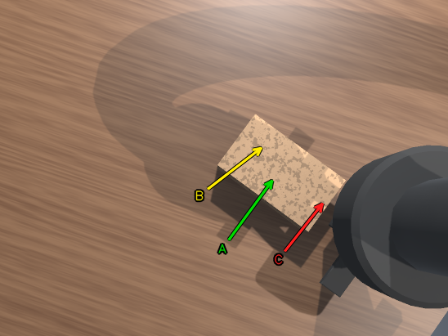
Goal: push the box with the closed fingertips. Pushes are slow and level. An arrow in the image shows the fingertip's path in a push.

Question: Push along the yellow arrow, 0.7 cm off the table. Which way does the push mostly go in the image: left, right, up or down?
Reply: right

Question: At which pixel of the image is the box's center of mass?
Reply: [279, 174]

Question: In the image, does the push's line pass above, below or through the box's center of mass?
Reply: Above it

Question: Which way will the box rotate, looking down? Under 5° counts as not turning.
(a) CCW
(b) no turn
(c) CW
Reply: c
